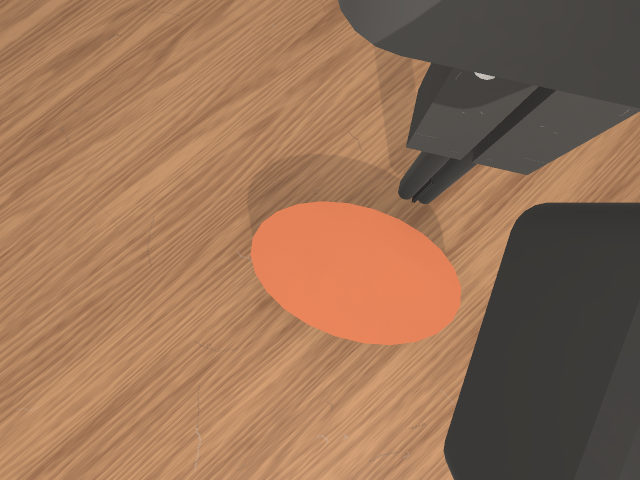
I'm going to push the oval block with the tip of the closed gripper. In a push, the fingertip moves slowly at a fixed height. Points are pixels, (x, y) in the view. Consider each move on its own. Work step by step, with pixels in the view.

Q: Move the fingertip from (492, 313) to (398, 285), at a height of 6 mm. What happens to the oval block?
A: Center of mass: (353, 271)
The line of the push goes through the center of mass.
That leaves almost no lever to turn it.
Answer: It slides along with almost no turn.

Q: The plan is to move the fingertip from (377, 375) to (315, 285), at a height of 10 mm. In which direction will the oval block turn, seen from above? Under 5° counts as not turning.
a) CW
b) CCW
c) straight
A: Center of mass: (353, 271)
Looking along the push, its line passes 20 mm left of the center of mass.
Pushing on the left turns it clockwise.
Answer: a

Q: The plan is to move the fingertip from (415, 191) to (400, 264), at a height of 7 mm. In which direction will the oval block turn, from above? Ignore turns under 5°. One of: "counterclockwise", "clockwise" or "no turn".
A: Center of mass: (353, 271)
Looking along the push, its line passes 22 mm left of the center of mass.
Pushing on the left turns it clockwise.
Answer: clockwise

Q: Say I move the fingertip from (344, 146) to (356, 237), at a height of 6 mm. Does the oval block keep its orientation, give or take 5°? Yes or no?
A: Center of mass: (353, 271)
Looking along the push, its line passes 4 mm left of the center of mass.
That leaves almost no lever to turn it.
Answer: Yes

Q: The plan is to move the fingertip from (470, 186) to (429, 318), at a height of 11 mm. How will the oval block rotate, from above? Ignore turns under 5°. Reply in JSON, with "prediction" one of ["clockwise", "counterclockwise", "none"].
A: Center of mass: (353, 271)
Looking along the push, its line passes 42 mm left of the center of mass.
Pushing on the left turns it clockwise.
Answer: {"prediction": "clockwise"}
